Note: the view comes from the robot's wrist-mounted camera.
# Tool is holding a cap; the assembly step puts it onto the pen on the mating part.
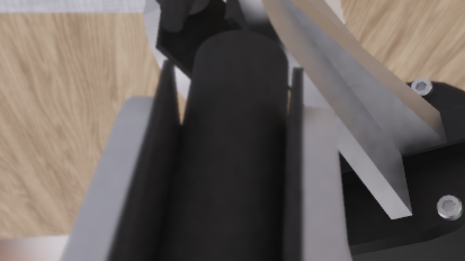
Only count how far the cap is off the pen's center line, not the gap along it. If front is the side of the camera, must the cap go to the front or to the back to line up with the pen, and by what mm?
To the front, 5 mm.
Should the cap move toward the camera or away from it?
toward
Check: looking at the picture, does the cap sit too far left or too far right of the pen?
Too far right
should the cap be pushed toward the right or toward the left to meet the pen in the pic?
toward the left
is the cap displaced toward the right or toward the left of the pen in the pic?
toward the right
